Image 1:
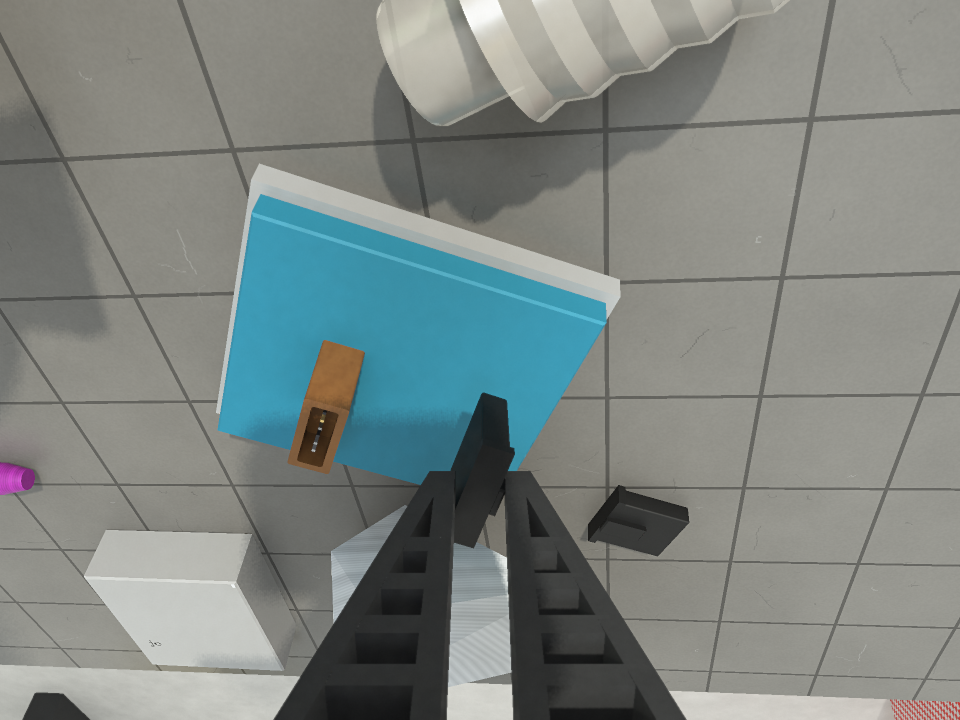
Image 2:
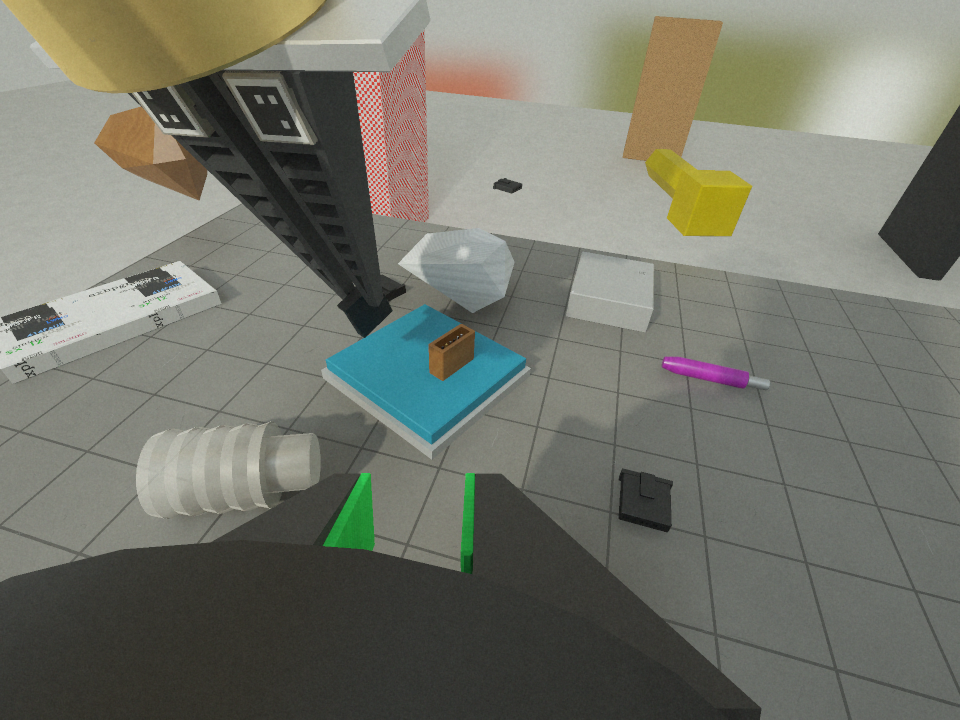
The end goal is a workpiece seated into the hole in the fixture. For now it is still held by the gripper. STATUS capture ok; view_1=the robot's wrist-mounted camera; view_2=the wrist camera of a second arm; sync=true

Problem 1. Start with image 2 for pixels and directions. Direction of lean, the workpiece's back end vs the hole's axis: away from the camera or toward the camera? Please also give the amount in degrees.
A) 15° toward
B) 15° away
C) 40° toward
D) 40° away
A
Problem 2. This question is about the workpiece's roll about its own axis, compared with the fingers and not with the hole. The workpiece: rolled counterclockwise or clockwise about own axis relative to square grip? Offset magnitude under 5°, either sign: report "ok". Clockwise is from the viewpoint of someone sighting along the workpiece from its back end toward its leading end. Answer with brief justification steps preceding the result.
Across its leading end, its midline runs from (361, 336) to (389, 308)
Square in the fingers, that would run from (366, 338) to (384, 306)
So it's rolled about 20° clockwise
=> clockwise
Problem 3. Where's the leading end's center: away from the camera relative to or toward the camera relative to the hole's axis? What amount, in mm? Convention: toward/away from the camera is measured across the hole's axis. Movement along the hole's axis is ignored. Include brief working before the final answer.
Image 2: leading end at (375, 322), hole at (452, 337)
Image 1: leading end at (478, 435), hole at (317, 438)
Let g be the gap along the axis, d the offset away from image 2's camera, and s the offset to the right in image 2
s ≈ -33.4 mm
In image 2 it looks 6.4 mm out along the axis: 0.8 g + 0.6 d + 0.06 s = 6.4
In image 1 it looks 28.2 mm across the axis (right is positive): 0.74 d - 0.67 s = 28.2
Solving: g = 4.6 mm, d = 7.9 mm
=> away, 7.9 mm
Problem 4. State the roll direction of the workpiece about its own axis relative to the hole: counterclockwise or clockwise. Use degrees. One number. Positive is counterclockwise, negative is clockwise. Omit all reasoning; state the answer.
-1
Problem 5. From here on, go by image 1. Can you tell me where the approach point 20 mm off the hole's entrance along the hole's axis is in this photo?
(292, 522)
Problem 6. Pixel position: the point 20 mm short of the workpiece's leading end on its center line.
(478, 497)
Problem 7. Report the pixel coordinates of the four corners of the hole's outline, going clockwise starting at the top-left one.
(311, 406), (339, 413), (321, 467), (296, 460)
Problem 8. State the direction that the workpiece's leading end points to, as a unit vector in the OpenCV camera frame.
[0.00, -0.42, 0.91]
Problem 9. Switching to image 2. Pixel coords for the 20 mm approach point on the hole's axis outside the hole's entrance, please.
(452, 299)
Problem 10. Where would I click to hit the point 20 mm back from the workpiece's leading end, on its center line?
(358, 292)
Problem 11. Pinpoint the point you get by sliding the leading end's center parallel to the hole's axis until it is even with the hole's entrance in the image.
(376, 330)
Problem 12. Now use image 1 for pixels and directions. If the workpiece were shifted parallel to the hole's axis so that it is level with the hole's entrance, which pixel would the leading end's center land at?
(480, 416)
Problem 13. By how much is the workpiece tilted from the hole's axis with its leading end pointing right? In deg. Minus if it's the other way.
-1
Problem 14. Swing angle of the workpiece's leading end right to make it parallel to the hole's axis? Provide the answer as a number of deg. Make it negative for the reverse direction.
1
